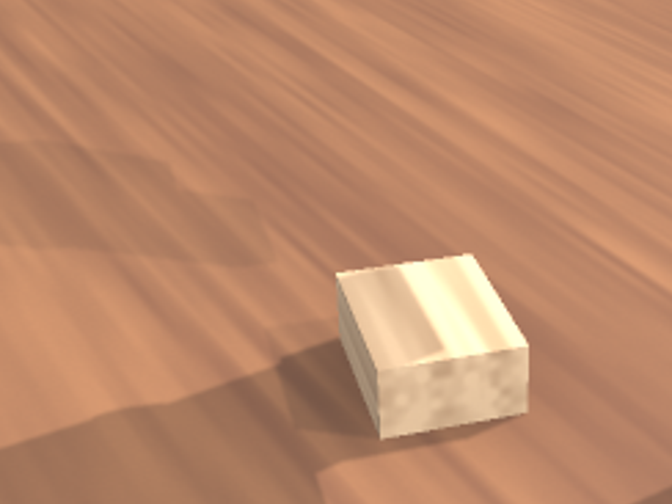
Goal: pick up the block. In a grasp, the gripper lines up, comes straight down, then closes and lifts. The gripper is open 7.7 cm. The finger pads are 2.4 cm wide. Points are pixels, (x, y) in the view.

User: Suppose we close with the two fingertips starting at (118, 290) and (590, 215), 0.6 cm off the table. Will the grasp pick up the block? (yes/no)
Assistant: no
